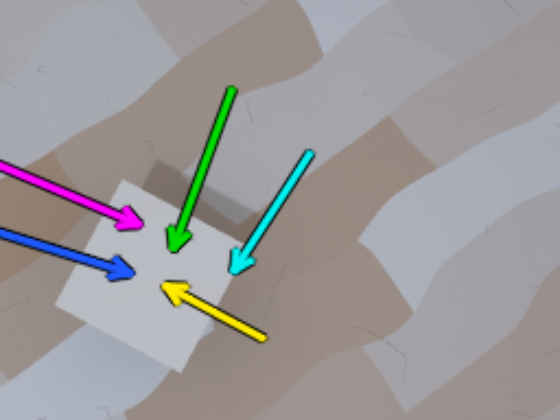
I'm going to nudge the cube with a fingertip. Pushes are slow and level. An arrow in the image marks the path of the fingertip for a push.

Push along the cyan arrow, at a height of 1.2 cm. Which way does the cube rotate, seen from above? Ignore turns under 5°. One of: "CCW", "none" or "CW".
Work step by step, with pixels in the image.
The push goes from (309, 153) to (234, 270).
In the image, it goes mostly down.
The center of mass is at (157, 281).
The push's line passes right of the center of mass.
Pushing down, right of the center of mass, turns it clockwise.
Answer: CW
